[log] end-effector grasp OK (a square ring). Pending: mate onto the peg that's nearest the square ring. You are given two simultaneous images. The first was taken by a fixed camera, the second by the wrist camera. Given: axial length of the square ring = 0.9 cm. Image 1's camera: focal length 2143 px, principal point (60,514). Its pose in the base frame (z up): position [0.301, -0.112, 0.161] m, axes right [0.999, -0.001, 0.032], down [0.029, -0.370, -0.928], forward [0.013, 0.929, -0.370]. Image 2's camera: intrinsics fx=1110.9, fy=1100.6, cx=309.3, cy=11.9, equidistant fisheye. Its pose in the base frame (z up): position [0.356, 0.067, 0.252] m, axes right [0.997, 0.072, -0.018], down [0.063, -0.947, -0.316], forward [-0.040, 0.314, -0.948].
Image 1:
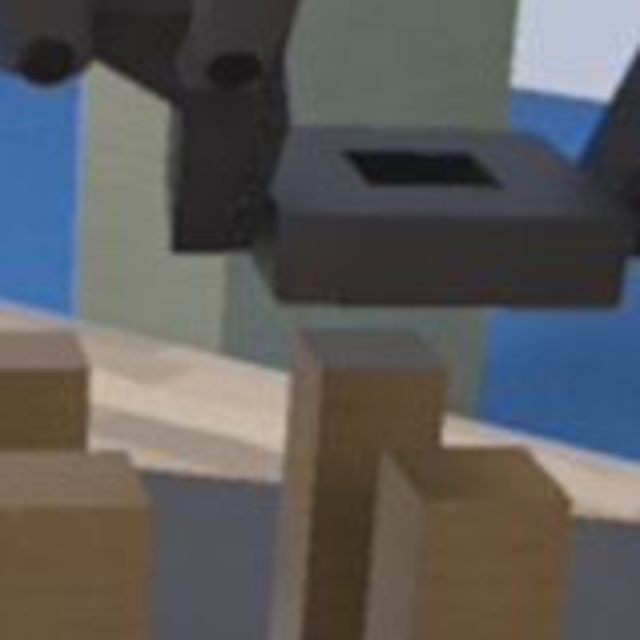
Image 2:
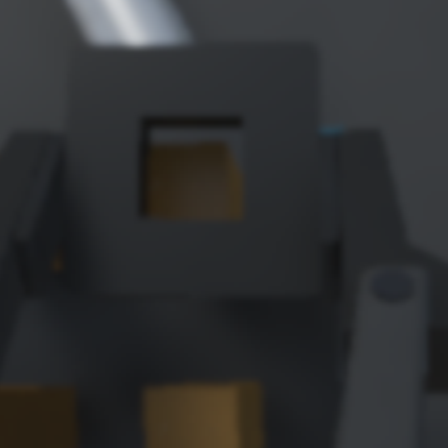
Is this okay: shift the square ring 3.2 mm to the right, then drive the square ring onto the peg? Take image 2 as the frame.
No. That move goes the wrong way. Swing the square ring's top 2° toward the top of the picture, pivoting on its leading end. Turn it 2° anticlockwise, as seen from its top. Move the square ring 3.2 mm to the left. Then guide it straight on.
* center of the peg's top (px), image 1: (369,346)
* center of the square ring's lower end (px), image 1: (410,255)
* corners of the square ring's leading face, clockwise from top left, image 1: (221,206), (527,211), (626,311), (275,307)
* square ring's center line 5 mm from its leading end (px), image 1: (416,205)
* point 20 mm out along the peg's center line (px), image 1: (387,144)
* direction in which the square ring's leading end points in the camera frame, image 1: [-0.04, 0.91, 0.40]
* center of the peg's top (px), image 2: (183,186)
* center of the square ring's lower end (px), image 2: (198,176)
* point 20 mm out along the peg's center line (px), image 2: (162,159)
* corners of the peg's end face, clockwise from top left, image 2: (138,144), (226,140), (229,228), (139,231)
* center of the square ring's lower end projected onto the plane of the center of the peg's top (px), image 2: (206,187)
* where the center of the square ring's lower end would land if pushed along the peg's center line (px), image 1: (402,347)
